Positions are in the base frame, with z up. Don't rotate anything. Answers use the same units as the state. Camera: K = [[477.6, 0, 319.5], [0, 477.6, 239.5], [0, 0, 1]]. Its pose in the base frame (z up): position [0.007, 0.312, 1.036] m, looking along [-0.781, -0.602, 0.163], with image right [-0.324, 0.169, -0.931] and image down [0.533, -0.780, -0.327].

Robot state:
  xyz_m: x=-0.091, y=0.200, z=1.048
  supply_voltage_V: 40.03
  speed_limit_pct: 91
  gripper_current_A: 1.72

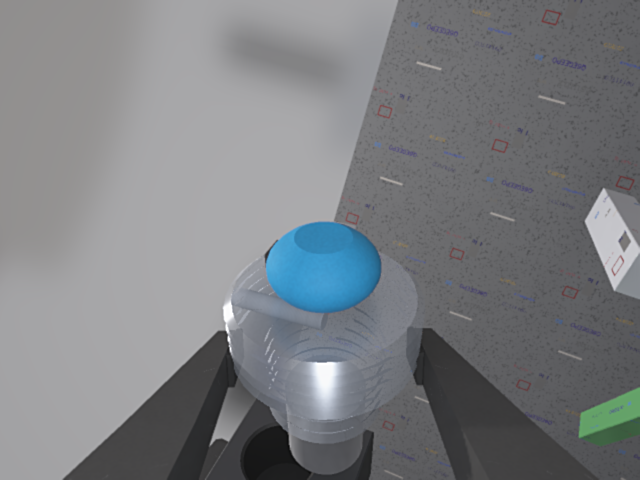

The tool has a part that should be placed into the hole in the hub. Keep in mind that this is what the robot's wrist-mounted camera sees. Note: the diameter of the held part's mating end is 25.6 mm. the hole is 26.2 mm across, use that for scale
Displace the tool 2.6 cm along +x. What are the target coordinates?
x=-0.065, y=0.200, z=1.048
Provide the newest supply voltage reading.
40.03 V
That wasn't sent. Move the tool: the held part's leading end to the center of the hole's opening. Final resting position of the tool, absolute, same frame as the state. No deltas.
x=-0.085, y=0.189, z=1.062
